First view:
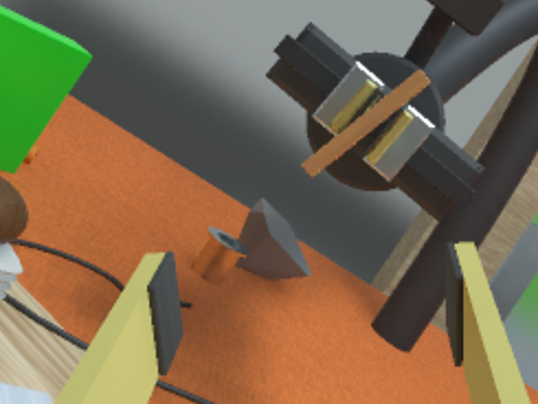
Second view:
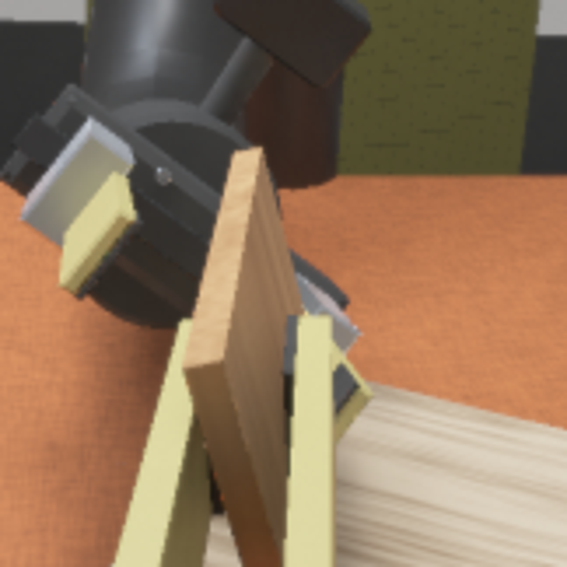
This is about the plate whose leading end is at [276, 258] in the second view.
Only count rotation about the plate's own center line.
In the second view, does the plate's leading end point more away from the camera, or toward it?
away

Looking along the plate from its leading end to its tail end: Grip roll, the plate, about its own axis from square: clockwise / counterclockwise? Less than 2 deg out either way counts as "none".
clockwise
